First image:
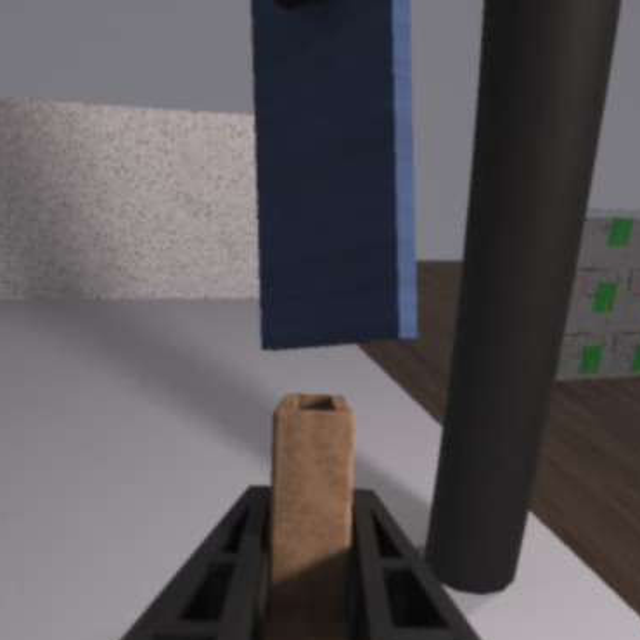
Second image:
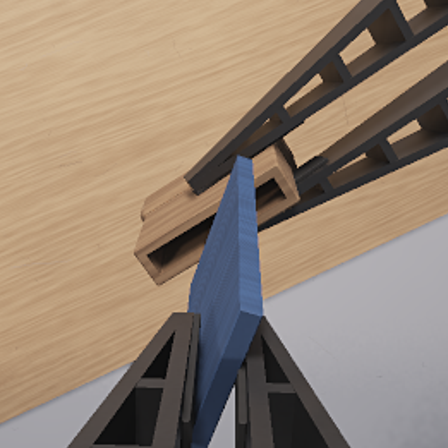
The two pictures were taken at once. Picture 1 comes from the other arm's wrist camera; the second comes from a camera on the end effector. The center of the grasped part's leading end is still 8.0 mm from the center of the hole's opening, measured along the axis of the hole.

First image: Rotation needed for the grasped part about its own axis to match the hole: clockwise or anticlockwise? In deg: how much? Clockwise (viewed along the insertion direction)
Clockwise, 38 degrees
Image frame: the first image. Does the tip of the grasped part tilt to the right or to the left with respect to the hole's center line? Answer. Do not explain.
Right
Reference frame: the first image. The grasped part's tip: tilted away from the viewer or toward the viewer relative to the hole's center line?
Toward
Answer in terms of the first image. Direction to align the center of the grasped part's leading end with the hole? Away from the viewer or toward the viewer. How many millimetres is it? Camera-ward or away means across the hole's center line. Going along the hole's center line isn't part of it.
Away, 3 mm
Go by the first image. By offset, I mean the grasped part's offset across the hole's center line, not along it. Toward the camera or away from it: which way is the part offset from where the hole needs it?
Toward
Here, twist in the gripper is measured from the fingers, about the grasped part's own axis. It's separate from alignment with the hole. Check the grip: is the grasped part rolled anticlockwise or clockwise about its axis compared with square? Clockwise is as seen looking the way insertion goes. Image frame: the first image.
Clockwise
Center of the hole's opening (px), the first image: (314, 401)
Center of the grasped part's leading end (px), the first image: (331, 345)
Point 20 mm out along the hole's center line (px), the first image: (319, 259)
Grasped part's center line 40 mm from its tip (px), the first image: (323, 51)
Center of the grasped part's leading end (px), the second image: (220, 224)
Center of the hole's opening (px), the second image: (215, 227)
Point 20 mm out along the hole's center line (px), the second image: (213, 260)
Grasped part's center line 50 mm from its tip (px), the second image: (214, 358)
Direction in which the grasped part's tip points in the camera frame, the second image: [-0.01, -0.45, 0.89]
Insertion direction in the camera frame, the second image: [-0.01, -0.38, 0.93]
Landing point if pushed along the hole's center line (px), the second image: (220, 213)
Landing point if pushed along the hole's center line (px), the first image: (329, 403)
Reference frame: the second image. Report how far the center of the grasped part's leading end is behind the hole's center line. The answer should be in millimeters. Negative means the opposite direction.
-3
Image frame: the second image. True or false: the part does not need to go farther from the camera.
False
